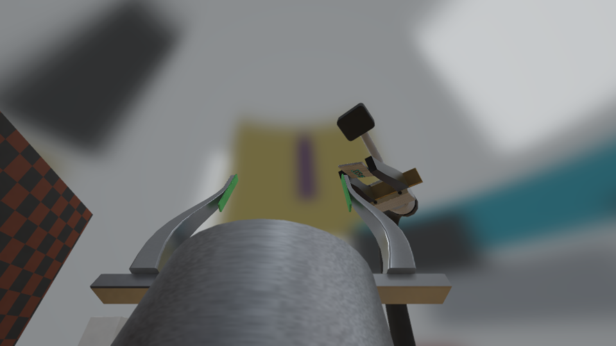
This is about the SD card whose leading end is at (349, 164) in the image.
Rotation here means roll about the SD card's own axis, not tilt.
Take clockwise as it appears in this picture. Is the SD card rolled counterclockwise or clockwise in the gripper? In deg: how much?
20° clockwise

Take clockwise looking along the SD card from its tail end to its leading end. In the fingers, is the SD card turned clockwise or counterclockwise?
counterclockwise

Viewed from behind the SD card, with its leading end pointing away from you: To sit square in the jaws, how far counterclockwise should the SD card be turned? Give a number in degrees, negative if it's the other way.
-20
